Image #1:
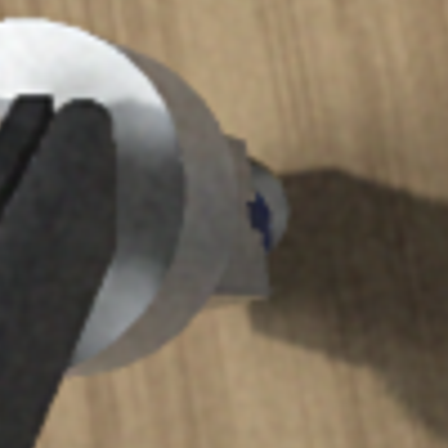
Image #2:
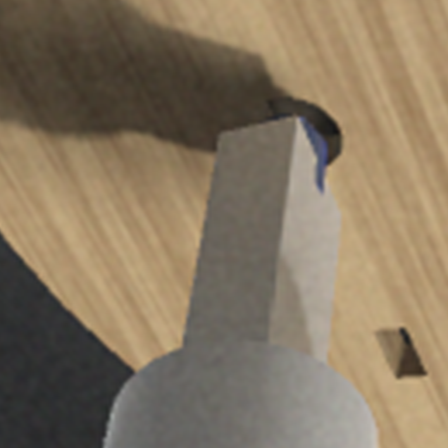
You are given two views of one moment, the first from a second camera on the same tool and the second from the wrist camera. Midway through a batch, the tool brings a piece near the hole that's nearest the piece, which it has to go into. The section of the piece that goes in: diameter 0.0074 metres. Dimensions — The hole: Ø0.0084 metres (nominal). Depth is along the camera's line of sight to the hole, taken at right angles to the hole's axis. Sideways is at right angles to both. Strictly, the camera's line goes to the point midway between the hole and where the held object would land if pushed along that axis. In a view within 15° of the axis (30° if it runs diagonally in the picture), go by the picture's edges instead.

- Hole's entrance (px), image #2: x=297, y=134
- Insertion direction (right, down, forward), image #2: [0.12, -0.70, 0.70]
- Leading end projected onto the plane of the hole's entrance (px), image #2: x=295, y=120
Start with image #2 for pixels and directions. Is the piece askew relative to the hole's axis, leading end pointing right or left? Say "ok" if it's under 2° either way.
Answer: Left
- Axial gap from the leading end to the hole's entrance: 2.9 mm
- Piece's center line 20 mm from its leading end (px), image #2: x=266, y=284
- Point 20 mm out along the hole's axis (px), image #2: x=234, y=285
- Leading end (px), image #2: x=286, y=140
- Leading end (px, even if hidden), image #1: x=228, y=229
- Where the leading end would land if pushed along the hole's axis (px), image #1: x=229, y=233
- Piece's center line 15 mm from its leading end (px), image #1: x=175, y=221
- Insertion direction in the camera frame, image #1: [-0.08, 0.29, 0.95]
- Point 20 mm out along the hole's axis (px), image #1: x=219, y=180
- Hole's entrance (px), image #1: x=231, y=211
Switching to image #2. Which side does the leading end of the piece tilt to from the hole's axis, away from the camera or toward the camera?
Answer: Away
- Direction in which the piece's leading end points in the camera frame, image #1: [0.12, 0.23, 0.97]
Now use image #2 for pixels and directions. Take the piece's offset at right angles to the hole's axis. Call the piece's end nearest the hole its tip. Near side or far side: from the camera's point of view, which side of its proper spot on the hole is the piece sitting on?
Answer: Near side
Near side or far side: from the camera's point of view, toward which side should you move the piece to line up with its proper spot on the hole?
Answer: Far side
